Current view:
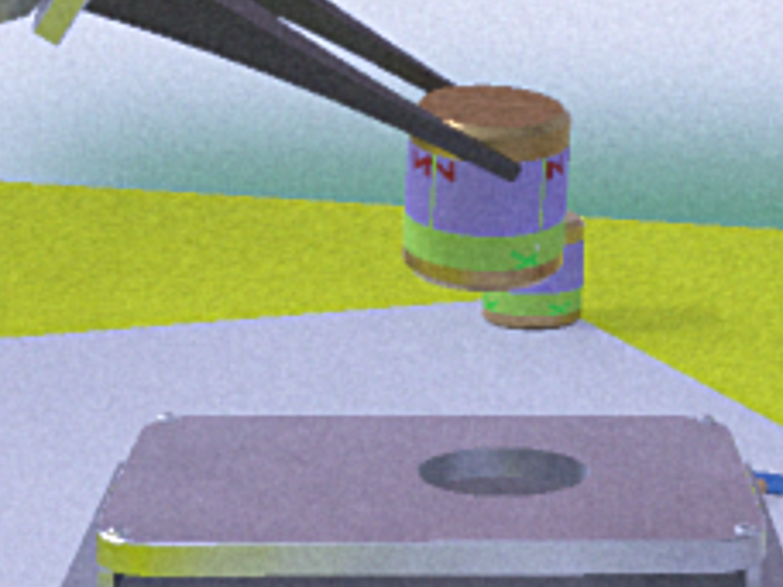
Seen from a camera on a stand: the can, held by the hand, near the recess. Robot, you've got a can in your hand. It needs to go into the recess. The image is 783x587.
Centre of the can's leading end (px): (482, 266)
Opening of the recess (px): (503, 471)
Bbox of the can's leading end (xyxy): [411, 241, 552, 292]
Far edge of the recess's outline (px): (503, 447)
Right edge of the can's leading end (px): (553, 268)
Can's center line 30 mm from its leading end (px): (489, 137)
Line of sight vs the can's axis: 69.5 degrees
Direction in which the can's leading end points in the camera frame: [-0.07, 0.98, 0.17]
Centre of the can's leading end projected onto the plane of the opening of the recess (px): (476, 469)
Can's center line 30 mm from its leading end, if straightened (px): (486, 132)

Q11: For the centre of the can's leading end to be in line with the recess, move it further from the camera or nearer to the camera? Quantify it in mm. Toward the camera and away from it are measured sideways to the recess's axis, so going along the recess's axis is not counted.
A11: Hard to tell from this view: probably between 6.0 mm nearer and 5.0 mm further. A closer look or another angle would help.

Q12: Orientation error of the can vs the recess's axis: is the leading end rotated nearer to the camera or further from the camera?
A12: Further

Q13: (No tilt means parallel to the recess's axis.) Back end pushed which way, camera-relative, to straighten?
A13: Away from the camera.

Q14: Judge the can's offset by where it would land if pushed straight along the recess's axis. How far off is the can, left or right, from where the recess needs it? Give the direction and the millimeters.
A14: 6.0 mm left

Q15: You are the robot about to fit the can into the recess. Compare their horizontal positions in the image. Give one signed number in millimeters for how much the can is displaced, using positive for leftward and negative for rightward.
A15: +6.0 mm
